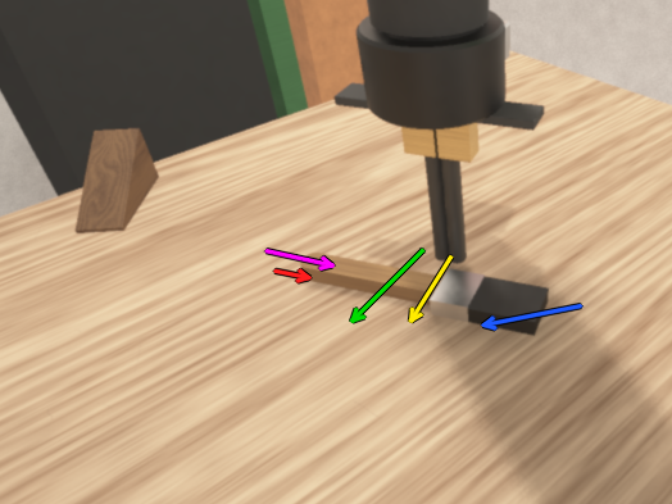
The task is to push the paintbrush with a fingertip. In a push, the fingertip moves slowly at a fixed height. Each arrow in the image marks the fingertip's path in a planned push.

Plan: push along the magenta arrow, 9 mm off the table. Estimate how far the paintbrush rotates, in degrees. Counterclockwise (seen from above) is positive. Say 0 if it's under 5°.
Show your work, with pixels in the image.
The push goes from (267, 251) to (331, 265).
In the image, it goes mostly right.
The center of mass is at (435, 290).
The push's line passes through the center of mass.
Pushing right, through the center of mass, slides it with almost no turn.
Answer: 0
